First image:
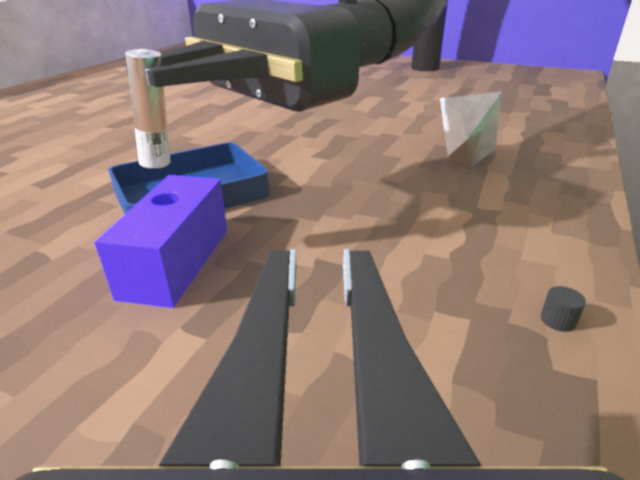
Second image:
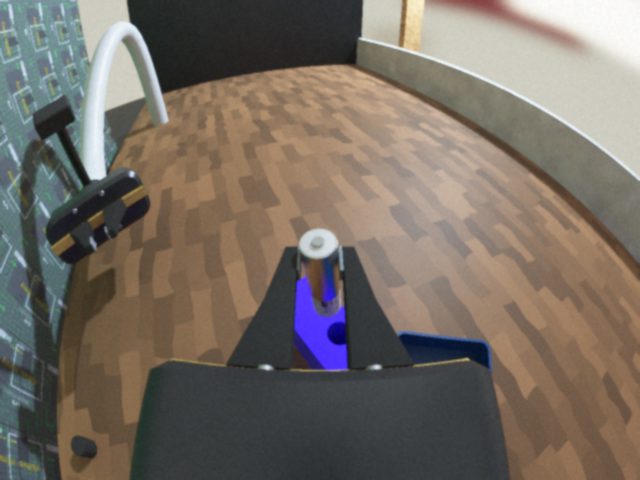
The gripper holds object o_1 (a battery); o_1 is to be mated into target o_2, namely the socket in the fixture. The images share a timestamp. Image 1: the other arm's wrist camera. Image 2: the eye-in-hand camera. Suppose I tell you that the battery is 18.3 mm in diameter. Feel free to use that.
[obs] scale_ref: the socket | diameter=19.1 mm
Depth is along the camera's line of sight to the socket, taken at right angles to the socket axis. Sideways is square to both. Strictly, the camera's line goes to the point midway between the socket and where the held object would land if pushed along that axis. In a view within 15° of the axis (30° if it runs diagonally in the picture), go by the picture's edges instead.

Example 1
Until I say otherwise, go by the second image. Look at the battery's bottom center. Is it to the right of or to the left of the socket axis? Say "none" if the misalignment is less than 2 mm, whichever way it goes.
left
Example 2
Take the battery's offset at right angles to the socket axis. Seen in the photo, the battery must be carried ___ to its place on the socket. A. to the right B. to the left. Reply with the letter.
A
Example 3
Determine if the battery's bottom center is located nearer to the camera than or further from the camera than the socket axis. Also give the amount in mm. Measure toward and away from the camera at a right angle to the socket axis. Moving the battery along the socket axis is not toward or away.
5.0 mm further
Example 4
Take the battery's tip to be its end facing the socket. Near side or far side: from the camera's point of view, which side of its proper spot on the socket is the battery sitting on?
Far side
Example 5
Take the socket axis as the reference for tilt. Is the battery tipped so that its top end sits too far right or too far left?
left
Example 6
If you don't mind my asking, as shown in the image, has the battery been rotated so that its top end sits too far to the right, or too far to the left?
Its top end sits 4.5° too far to the left.
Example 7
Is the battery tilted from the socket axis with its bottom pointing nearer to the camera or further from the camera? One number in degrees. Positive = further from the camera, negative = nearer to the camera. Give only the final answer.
4.6
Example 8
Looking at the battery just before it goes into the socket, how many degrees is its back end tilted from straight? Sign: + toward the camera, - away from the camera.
+4.6°
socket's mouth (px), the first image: (166, 198)
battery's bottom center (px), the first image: (155, 162)
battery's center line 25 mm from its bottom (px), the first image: (150, 123)
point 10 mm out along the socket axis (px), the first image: (163, 185)
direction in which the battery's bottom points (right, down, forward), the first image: [-0.10, 0.83, 0.55]
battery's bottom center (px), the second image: (327, 305)
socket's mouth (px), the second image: (339, 333)
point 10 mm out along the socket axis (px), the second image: (340, 327)
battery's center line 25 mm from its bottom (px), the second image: (324, 285)
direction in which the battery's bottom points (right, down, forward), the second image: [0.09, 0.64, 0.77]
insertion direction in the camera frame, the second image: [0.00, 0.69, 0.72]
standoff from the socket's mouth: 31.4 mm
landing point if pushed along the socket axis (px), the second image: (326, 326)
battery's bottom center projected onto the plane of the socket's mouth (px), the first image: (164, 206)
